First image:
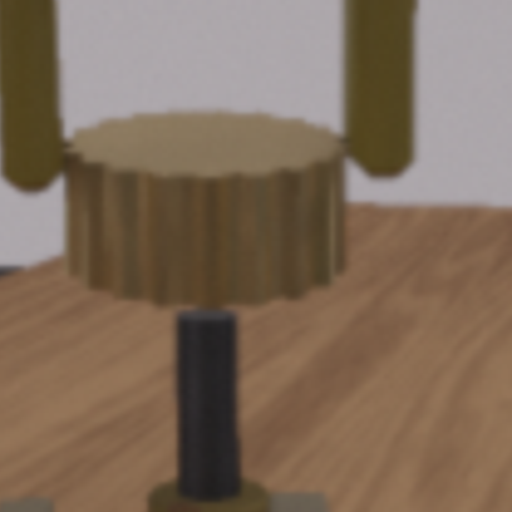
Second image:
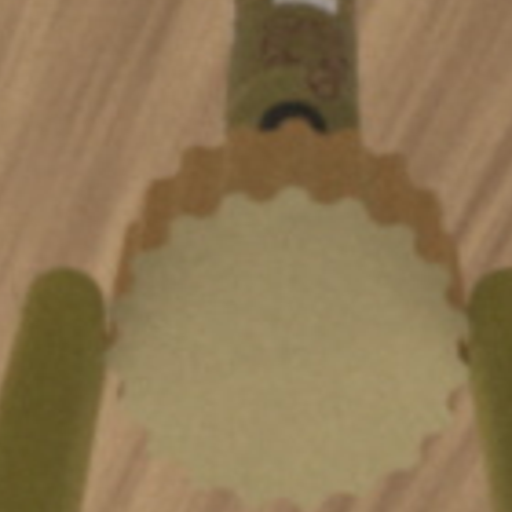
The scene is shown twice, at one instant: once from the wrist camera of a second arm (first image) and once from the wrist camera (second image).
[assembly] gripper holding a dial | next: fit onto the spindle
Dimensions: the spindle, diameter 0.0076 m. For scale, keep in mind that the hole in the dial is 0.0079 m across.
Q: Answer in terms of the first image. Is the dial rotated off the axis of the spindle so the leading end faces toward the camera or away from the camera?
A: Away
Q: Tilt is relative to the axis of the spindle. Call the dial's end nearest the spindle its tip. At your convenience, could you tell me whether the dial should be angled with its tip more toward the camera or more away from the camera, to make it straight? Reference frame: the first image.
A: Toward
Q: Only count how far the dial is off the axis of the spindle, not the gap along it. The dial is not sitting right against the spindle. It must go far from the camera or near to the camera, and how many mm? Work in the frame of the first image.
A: Far from the camera, by 1.5 mm.
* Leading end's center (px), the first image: [205, 262]
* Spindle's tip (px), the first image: [205, 314]
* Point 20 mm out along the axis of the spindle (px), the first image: [202, 147]
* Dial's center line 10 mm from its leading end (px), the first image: [205, 181]
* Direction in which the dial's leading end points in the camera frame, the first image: [0.01, 0.98, 0.22]
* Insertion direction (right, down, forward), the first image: [0.02, 1.00, 0.06]
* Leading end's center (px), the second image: [289, 274]
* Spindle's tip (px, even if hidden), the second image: [290, 247]
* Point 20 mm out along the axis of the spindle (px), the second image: [287, 378]
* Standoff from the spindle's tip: 6.5 mm
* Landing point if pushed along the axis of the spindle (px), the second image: [290, 234]
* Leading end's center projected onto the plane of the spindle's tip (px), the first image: [206, 316]
